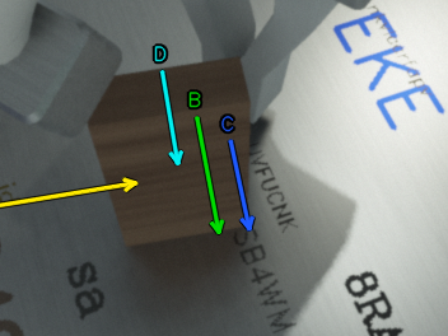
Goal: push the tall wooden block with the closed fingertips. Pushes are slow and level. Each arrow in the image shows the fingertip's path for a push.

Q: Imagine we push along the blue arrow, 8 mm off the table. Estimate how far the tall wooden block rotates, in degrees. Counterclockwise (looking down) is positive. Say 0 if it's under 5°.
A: -55
